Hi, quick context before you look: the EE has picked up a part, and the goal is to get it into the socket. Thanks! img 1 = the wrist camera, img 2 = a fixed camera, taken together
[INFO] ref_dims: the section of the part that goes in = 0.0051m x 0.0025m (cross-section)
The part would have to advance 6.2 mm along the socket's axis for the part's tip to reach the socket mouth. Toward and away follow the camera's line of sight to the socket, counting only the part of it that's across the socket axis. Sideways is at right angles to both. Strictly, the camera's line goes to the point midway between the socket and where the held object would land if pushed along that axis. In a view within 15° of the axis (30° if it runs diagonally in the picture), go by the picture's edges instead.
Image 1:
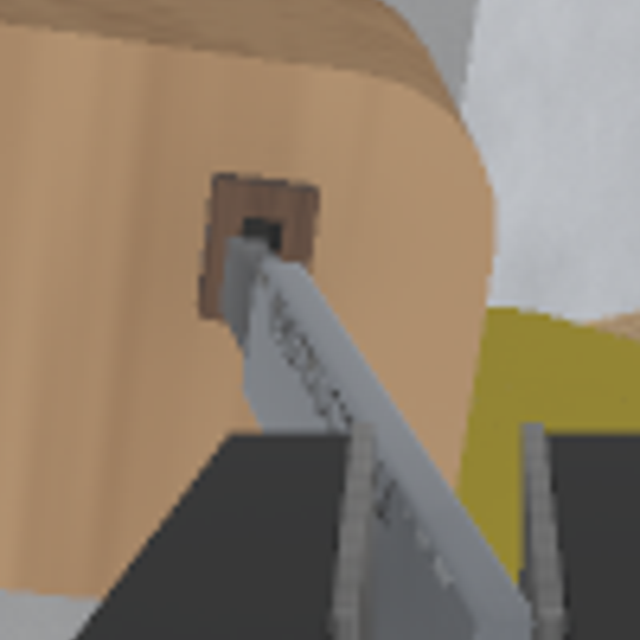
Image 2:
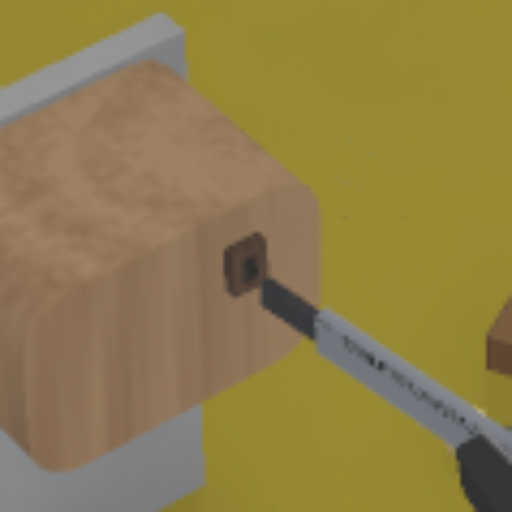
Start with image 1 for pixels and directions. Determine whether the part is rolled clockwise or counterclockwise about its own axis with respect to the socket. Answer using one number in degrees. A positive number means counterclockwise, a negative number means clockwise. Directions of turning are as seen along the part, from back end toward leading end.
0
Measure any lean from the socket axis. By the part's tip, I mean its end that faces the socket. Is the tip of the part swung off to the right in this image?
No.
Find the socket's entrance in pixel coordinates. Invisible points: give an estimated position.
(258, 256)
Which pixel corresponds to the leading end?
(241, 273)
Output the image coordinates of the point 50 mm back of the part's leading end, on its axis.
(381, 519)
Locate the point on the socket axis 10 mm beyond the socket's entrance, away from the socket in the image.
(262, 294)
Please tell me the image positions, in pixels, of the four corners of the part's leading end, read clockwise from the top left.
(227, 235), (263, 239), (254, 311), (218, 307)
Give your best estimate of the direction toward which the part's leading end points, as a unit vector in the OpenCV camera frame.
[-0.22, -0.36, 0.91]
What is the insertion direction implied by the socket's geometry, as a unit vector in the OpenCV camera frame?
[-0.10, -0.37, 0.92]
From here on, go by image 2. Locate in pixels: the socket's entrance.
(250, 269)
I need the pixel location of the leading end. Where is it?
(264, 290)
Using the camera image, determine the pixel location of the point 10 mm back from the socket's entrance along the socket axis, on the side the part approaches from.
(284, 299)
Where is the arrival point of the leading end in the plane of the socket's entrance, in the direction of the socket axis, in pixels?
(243, 271)
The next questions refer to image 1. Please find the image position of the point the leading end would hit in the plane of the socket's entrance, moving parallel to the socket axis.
(239, 251)
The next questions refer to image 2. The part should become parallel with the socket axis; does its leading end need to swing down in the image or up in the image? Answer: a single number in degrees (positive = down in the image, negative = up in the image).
-6
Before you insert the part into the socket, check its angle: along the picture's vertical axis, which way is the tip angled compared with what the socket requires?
Down
